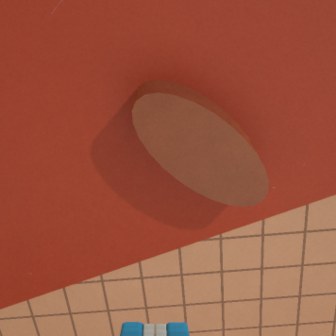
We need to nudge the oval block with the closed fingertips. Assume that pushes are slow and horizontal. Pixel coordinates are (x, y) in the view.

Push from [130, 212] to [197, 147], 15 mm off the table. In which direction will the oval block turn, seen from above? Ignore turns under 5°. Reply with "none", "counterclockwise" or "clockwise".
none
